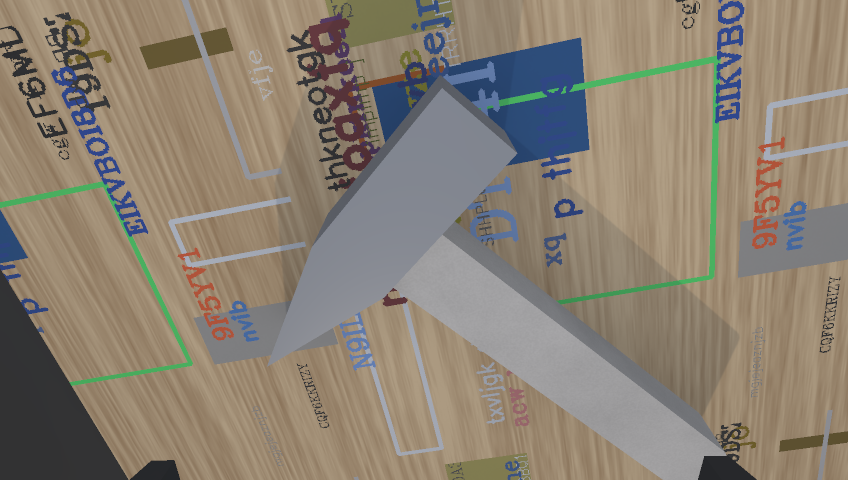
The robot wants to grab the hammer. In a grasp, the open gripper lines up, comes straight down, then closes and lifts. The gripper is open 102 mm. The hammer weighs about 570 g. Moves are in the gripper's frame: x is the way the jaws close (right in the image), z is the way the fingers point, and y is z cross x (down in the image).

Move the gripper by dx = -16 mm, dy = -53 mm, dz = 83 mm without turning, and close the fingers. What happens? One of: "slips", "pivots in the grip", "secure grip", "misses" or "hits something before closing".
slips
